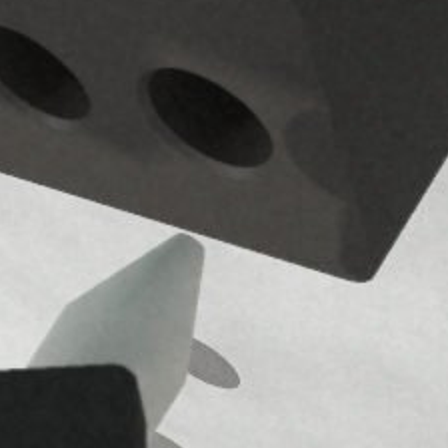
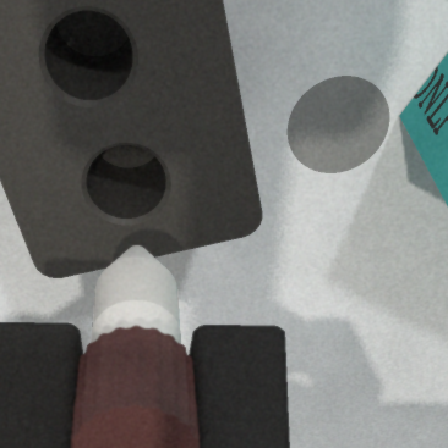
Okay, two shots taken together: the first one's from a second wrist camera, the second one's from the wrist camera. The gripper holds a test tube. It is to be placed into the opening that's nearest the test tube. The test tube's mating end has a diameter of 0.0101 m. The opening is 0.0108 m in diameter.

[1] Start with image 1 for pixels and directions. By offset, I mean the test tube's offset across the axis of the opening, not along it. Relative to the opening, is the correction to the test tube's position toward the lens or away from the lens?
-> Away from the lens
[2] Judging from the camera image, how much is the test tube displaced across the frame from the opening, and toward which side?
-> 4 mm toward the right
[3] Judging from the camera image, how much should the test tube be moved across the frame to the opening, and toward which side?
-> 4 mm toward the left
